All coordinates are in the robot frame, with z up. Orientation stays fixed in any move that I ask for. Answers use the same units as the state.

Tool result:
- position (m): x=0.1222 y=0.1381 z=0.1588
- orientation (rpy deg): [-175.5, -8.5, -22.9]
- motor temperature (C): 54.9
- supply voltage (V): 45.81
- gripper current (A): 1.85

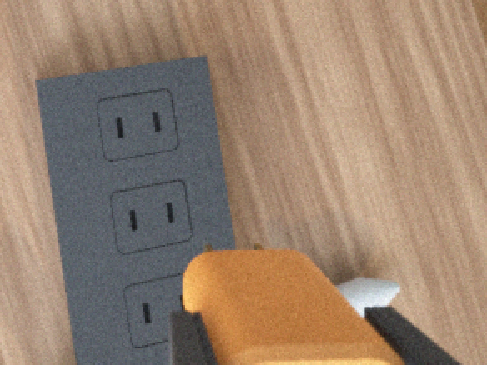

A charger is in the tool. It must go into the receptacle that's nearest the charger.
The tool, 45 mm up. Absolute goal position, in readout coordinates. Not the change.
x=0.1222 y=0.1381 z=0.2038
